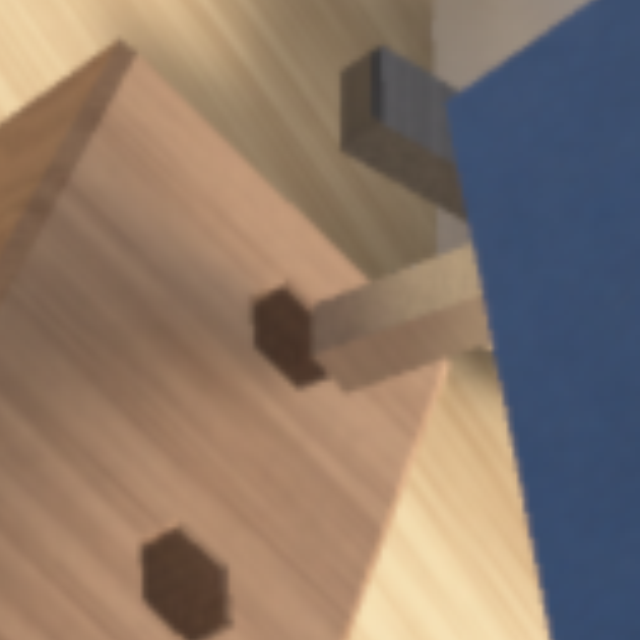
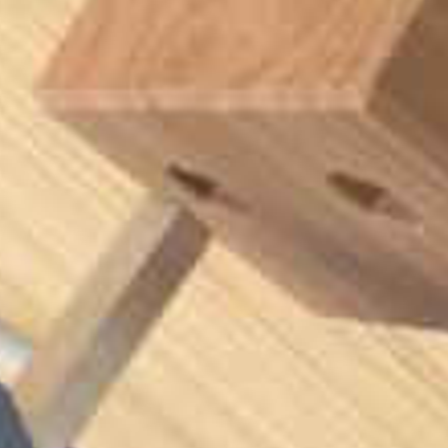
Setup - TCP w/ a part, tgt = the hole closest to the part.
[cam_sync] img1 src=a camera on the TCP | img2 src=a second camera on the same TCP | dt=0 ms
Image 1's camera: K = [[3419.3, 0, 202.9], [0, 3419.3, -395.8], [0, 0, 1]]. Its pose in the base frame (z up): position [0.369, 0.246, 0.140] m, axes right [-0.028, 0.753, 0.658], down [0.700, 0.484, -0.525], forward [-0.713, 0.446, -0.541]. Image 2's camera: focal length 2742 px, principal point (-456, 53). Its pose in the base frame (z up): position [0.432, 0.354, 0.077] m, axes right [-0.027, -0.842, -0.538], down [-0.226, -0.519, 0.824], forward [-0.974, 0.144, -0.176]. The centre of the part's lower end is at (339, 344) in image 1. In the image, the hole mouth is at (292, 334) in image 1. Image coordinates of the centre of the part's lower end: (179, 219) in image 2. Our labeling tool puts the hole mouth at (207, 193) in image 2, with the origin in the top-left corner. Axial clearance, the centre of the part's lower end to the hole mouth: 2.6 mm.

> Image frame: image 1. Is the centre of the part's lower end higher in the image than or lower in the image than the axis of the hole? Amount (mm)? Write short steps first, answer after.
Tip at (339, 344), hole at (292, 334)
Gap along the axis ≈ 2.6 mm
Pushed straight in, it lands at (303, 366)
Its miss has a component of 33.4 px down in the image
Scale that way ≈ 21.12 px/mm
Offset = 33.4 / 21.12 = 1.6 mm
=> 1.6 mm lower
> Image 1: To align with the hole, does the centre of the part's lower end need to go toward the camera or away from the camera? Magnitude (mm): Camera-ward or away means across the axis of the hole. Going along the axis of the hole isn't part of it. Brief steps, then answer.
Image 1: tip at (339, 344), hole at (292, 334)
Image 2: tip at (179, 219), hole at (207, 193)
Let g be the gap along the axis, d the offset away from image 1's camera, and s the offset downward in image 1
s ≈ 1.6 mm
In image 1 it looks 1.7 mm out along the axis: 0.78 g + 0.62 d = 1.7
In image 2 it looks -0.6 mm across the axis (right is positive): -0.77 d - 0.64 s = -0.6
Solving: g = 2.6 mm, d = -0.6 mm
=> 0.6 mm away
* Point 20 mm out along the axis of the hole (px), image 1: (589, 153)
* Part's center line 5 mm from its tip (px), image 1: (417, 316)
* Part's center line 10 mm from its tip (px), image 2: (83, 355)
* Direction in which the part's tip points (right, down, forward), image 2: [0.60, -0.75, 0.28]
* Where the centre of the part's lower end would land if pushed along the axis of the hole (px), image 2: (201, 181)
